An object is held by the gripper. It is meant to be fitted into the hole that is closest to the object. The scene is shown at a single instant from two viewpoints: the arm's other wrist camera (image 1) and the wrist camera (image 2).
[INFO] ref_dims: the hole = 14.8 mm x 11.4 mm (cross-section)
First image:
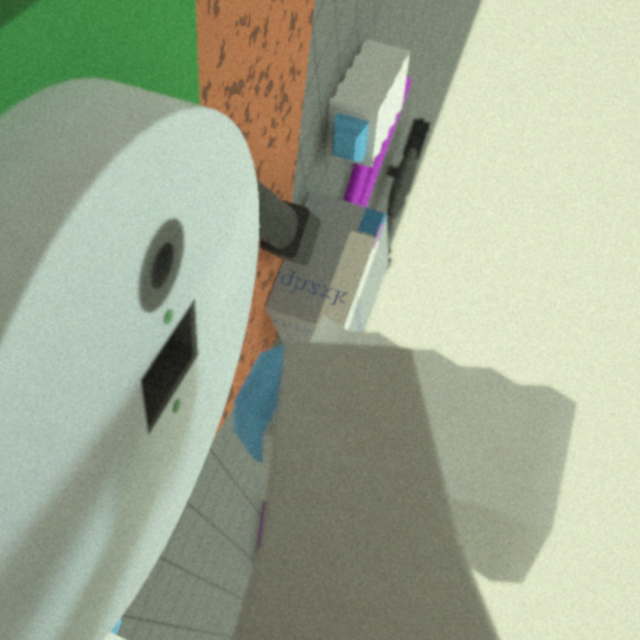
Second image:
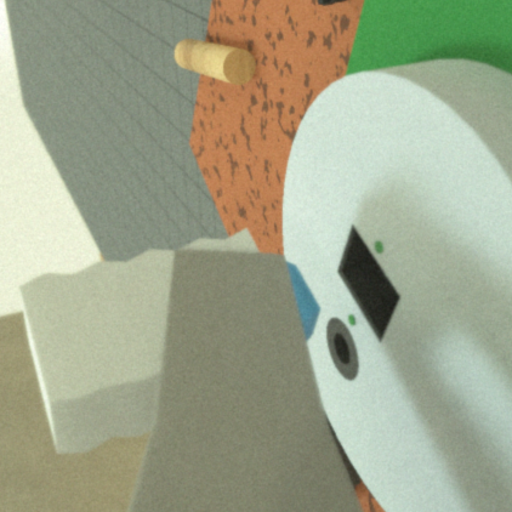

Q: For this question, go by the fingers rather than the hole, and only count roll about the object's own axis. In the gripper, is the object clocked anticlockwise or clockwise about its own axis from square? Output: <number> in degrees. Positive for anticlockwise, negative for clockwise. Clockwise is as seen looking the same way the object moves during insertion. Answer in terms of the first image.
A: 0.0
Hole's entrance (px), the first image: (171, 366)
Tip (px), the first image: (247, 391)
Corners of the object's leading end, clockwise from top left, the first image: (260, 352), (259, 383), (233, 430), (233, 401)
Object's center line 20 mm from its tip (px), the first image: (387, 438)
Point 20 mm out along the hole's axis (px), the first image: (307, 411)
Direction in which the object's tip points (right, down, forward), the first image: [-0.94, -0.30, 0.15]
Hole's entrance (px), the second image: (366, 283)
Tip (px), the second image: (304, 299)
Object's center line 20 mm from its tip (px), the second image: (185, 330)
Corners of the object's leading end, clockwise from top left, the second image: (296, 265), (321, 308), (313, 333), (289, 291)
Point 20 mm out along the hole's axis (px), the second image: (254, 312)
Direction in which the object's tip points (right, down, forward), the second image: [0.93, -0.21, 0.31]
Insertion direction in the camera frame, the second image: [0.93, -0.21, 0.31]
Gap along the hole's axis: 11.2 mm
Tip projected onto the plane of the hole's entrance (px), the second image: (366, 283)
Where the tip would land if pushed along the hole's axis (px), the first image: (171, 366)
